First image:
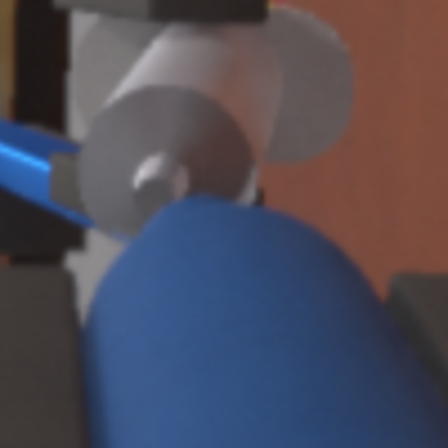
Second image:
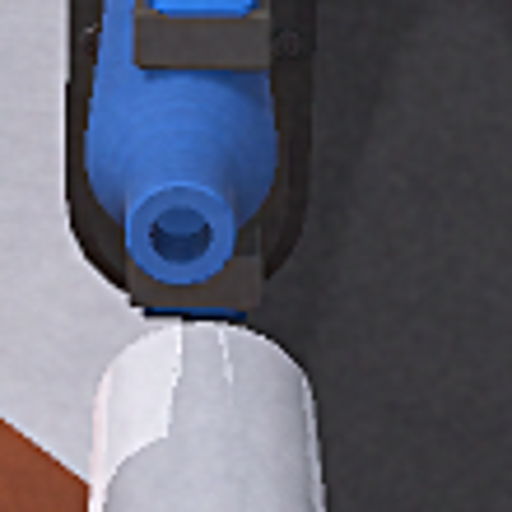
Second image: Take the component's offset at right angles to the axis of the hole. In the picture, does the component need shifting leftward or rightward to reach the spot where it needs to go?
It needs shifting leftward.
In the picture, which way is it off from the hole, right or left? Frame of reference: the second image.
right
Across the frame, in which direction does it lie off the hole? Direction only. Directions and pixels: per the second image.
right
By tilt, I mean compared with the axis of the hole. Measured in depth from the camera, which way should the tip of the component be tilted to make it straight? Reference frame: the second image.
Away from the camera
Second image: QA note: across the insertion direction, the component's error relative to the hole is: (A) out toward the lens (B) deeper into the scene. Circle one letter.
A
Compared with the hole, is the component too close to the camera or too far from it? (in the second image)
Too close
